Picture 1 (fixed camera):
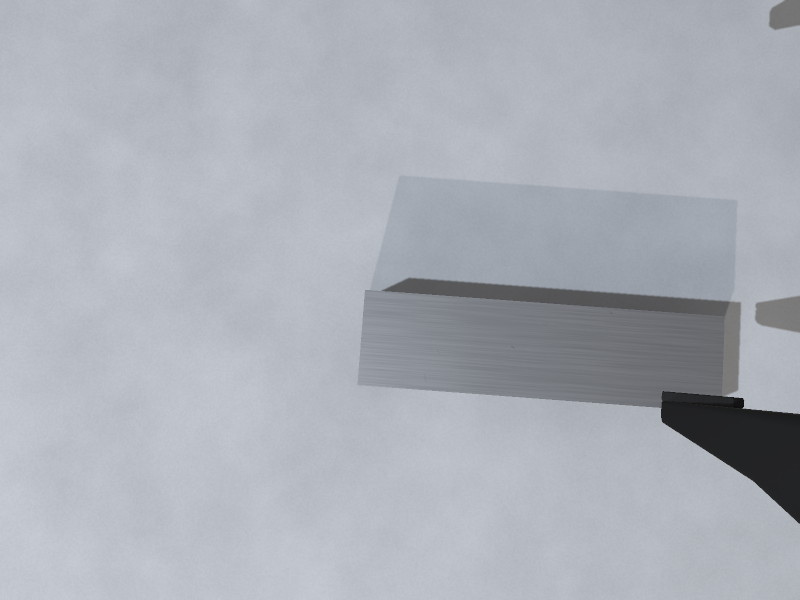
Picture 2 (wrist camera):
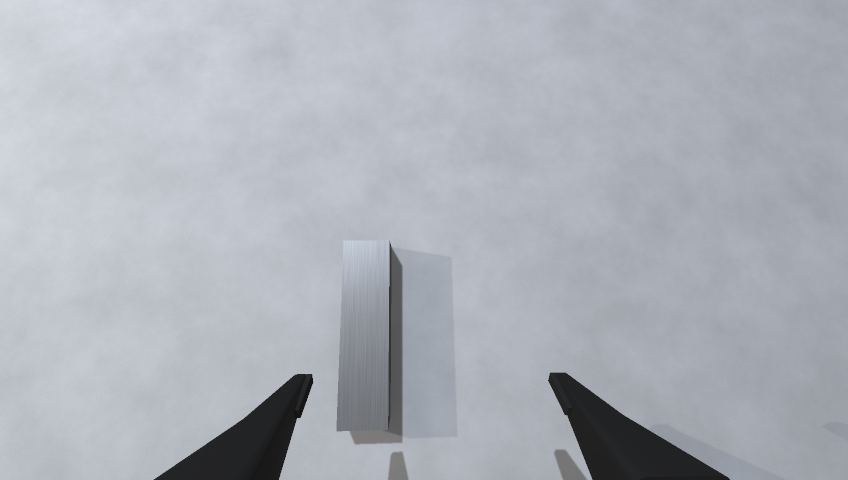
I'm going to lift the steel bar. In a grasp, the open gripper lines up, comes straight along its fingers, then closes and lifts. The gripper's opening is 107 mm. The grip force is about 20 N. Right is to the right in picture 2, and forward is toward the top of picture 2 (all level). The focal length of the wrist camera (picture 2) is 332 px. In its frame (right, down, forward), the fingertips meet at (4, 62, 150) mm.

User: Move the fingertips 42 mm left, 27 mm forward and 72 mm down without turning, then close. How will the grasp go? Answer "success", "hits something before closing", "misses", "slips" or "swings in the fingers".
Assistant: misses

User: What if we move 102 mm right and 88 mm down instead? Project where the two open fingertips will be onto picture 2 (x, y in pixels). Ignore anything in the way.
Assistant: (492, 352) and (637, 352)

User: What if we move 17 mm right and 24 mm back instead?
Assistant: (349, 436) and (590, 433)
